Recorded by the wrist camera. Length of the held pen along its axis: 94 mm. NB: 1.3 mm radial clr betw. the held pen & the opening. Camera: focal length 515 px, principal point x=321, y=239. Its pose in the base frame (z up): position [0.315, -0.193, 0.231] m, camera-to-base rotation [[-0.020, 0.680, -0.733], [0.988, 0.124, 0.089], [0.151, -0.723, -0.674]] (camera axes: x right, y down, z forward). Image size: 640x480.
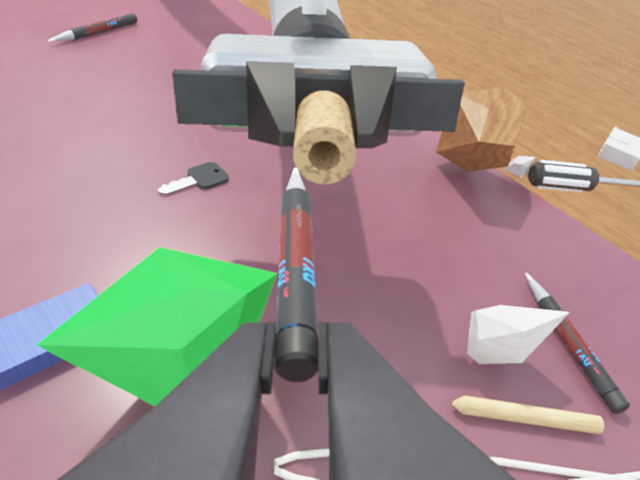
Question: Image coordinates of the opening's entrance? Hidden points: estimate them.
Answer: x=324, y=156
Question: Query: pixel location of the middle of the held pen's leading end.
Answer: x=295, y=169
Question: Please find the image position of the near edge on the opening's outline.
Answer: x=325, y=141
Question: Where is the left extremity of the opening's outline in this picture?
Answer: x=308, y=155
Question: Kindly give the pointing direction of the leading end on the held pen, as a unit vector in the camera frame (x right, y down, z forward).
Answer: [-0.04, -0.57, 0.82]
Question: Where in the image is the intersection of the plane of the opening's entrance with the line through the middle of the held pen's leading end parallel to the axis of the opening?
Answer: x=296, y=156
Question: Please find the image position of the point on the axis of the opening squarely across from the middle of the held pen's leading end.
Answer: x=324, y=169
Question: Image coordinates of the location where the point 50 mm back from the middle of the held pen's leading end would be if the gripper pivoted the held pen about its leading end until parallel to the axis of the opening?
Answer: x=289, y=246
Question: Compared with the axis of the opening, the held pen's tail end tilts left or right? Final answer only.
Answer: Right
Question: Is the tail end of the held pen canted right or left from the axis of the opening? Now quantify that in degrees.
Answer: Right, 2°
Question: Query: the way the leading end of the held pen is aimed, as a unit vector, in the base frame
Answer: [-0.99, -0.04, -0.14]
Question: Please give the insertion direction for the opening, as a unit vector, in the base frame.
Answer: [-0.99, 0.00, -0.16]
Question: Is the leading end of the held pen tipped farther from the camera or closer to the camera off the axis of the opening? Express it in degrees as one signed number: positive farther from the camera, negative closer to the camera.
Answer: -1
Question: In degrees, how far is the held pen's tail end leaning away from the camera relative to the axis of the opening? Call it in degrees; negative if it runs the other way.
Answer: 1
